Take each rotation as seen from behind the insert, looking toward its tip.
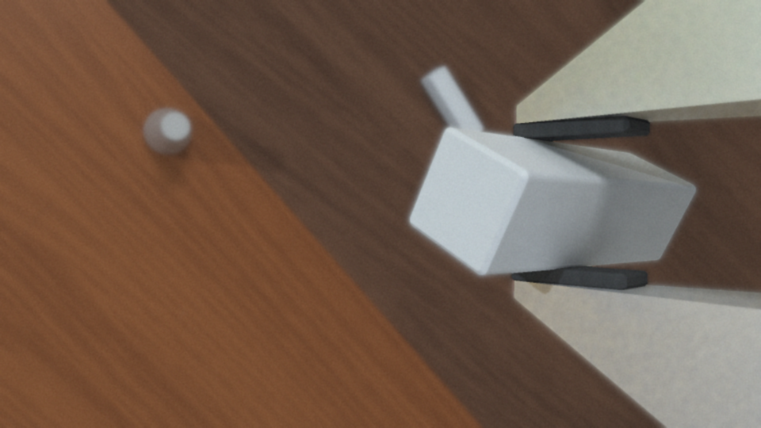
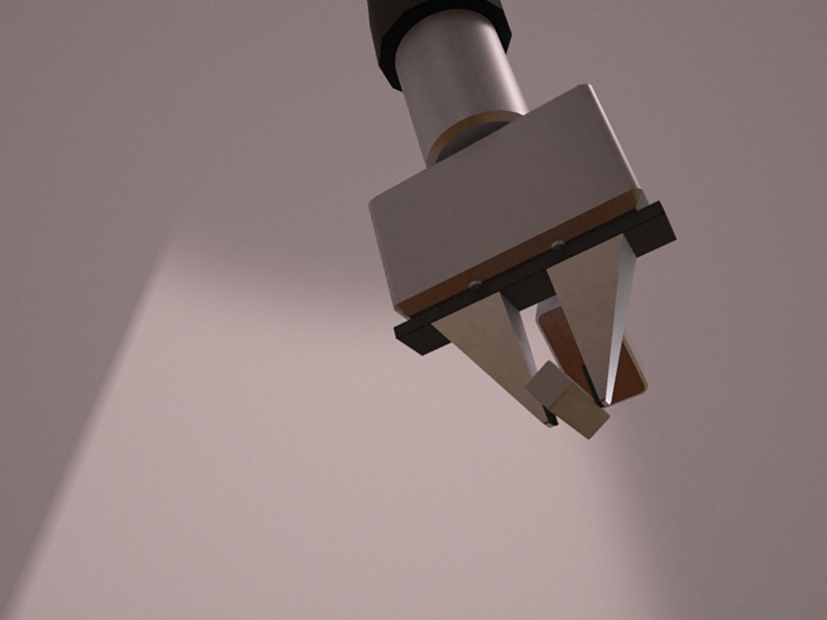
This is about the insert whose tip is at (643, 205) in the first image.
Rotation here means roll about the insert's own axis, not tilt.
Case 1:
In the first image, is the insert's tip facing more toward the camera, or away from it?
Away
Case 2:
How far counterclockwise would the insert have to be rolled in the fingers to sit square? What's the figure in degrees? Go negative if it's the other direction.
27
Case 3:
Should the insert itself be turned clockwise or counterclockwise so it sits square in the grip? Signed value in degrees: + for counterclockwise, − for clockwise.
27
